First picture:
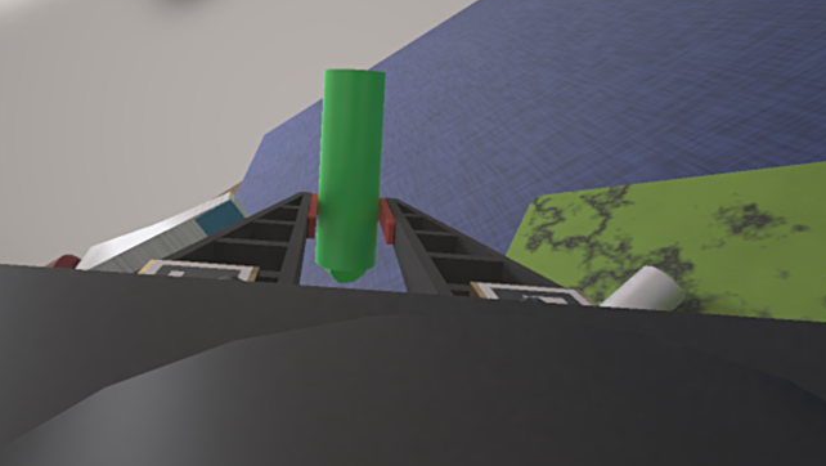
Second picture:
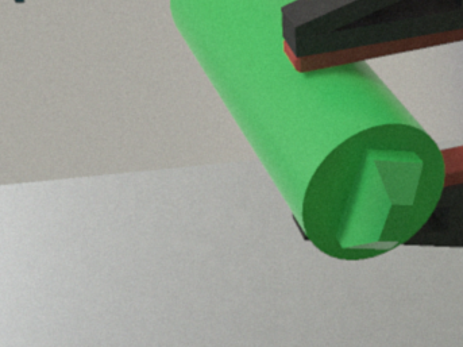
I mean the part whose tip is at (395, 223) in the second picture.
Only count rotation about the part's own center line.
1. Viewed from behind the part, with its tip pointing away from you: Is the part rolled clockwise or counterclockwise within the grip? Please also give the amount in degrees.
19° counterclockwise
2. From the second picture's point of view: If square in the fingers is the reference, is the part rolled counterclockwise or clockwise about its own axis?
clockwise
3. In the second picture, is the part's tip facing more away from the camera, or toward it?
toward
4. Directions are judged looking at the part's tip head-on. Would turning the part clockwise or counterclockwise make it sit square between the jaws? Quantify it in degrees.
19° counterclockwise
